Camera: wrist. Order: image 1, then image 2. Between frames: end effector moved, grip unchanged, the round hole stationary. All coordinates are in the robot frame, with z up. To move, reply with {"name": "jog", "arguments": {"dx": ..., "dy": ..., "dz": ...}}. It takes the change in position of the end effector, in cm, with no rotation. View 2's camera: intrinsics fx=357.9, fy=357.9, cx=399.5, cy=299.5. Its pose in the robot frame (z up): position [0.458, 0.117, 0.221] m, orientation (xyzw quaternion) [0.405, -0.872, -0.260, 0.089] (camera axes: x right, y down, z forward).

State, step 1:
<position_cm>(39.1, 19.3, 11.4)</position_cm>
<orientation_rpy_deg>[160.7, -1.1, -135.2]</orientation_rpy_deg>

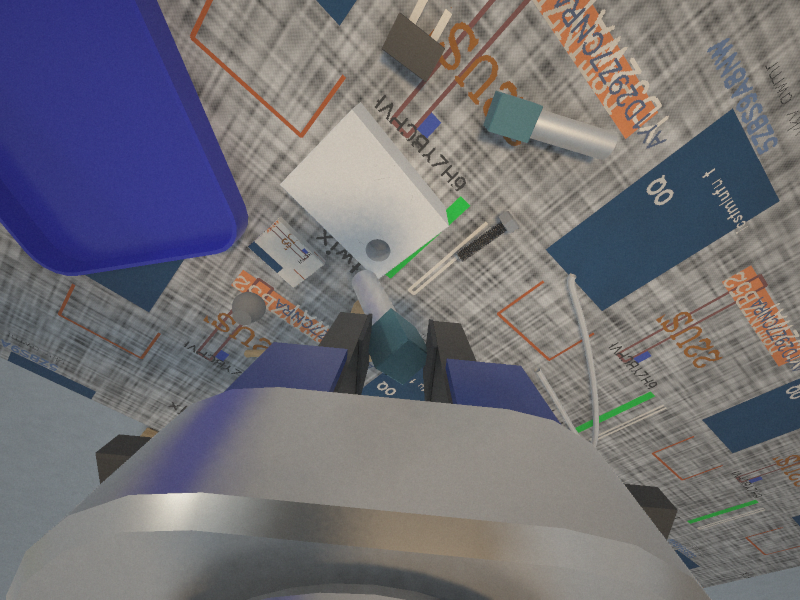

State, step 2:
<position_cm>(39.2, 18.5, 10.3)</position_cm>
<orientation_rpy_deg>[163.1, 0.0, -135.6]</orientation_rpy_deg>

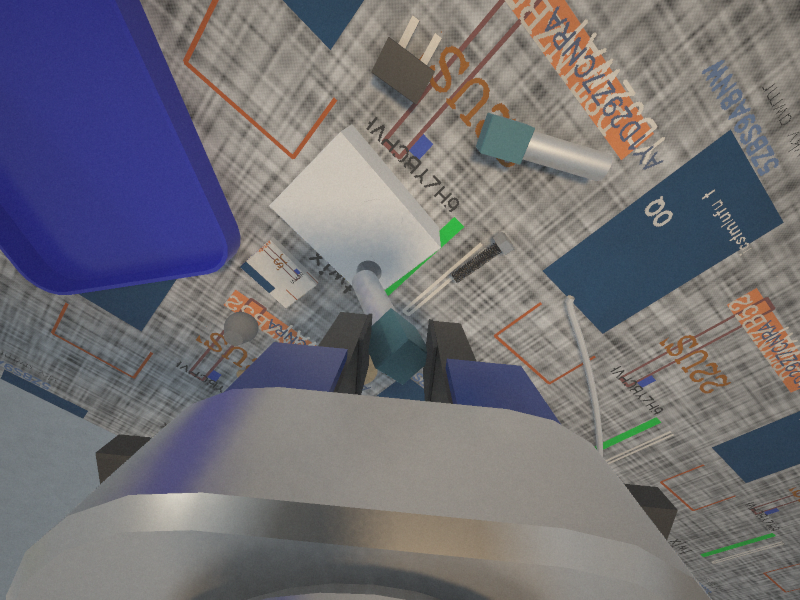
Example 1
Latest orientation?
[163.1, 0.0, -135.6]
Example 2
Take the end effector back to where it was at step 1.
{"name": "jog", "arguments": {"dx": -0.1, "dy": 0.8, "dz": 1.1}}
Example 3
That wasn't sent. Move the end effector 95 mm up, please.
{"name": "jog", "arguments": {"dx": 0.0, "dy": 0.0, "dz": 9.5}}
